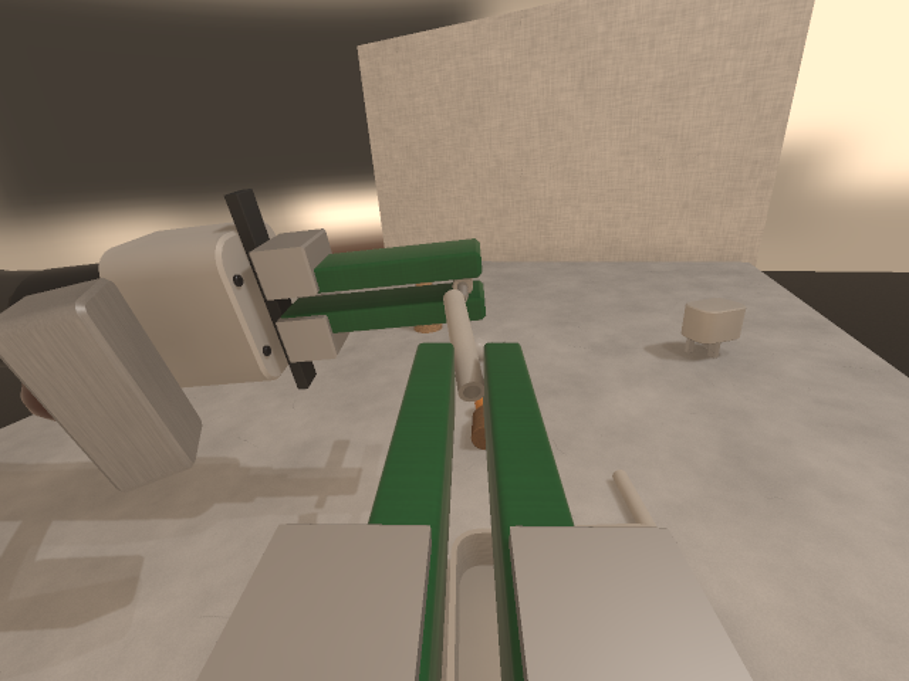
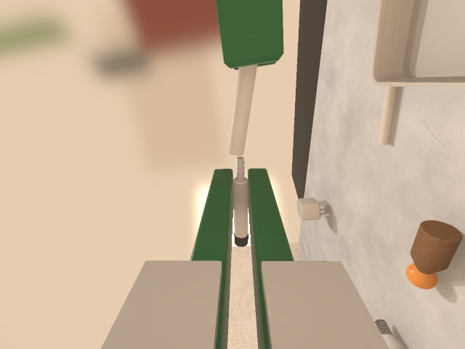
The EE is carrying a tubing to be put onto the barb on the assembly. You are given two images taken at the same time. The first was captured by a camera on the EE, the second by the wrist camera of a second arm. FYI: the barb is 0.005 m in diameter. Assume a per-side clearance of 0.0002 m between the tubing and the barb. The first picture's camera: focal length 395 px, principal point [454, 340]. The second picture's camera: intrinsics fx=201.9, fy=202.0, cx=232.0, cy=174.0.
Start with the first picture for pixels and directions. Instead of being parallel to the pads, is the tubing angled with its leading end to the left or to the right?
Left
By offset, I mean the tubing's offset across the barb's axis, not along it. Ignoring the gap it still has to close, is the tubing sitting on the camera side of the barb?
Yes
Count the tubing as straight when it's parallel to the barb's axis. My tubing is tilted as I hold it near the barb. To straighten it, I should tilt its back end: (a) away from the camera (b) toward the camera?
b
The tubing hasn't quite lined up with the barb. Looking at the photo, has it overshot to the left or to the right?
It has overshot to the left.
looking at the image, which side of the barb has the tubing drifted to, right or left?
left
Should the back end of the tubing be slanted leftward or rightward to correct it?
It should be slanted leftward.
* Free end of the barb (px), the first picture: [462, 299]
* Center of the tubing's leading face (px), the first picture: [453, 298]
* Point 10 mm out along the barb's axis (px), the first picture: [462, 309]
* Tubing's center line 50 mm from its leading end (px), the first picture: [470, 385]
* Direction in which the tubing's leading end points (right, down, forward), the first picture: [-0.11, -0.61, 0.78]
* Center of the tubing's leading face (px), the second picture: [235, 153]
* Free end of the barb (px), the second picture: [240, 157]
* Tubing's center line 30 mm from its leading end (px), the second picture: [244, 92]
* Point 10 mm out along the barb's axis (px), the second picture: [239, 139]
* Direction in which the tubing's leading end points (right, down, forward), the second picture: [-0.14, 0.94, 0.32]
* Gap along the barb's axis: 4 mm
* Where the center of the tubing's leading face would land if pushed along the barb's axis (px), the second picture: [235, 160]
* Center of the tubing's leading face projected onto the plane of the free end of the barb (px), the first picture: [453, 294]
